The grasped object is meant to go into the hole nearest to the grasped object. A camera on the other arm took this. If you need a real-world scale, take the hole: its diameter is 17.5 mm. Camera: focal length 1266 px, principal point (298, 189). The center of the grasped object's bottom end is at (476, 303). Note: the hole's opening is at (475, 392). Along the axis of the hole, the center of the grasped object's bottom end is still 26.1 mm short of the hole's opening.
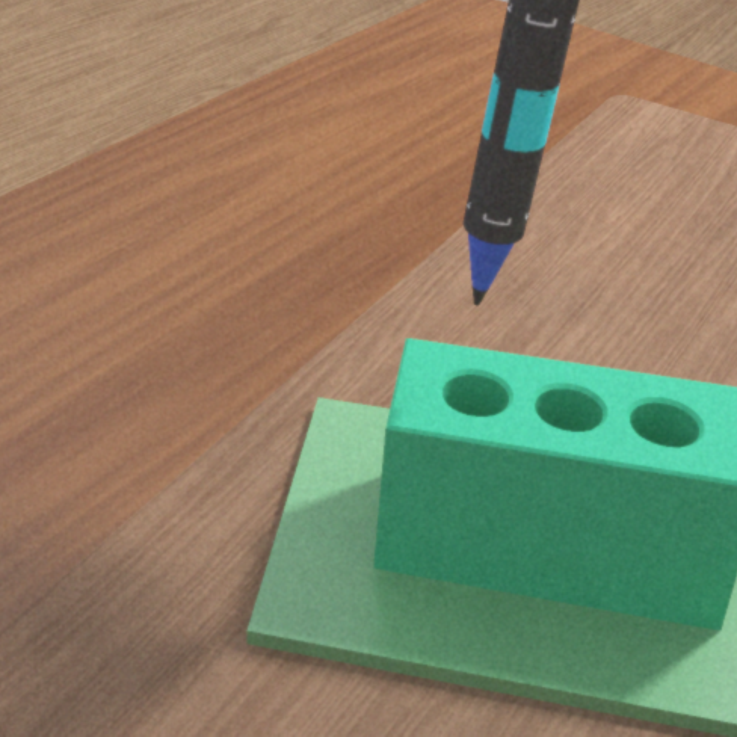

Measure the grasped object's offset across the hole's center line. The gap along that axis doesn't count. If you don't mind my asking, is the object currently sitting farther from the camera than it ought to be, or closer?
farther
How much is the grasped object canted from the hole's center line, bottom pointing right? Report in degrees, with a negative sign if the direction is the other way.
-4
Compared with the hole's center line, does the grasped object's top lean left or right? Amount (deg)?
4° right
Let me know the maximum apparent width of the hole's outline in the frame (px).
67
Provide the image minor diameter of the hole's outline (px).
41
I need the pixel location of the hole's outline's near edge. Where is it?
(473, 413)
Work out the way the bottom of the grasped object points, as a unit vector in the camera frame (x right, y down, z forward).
[-0.10, 0.85, 0.52]
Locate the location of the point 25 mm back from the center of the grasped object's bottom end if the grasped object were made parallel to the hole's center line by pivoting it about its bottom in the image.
(487, 219)
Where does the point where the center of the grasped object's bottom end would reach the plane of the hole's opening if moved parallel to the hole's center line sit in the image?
(466, 385)
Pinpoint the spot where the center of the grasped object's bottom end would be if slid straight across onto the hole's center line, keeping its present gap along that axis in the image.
(486, 310)
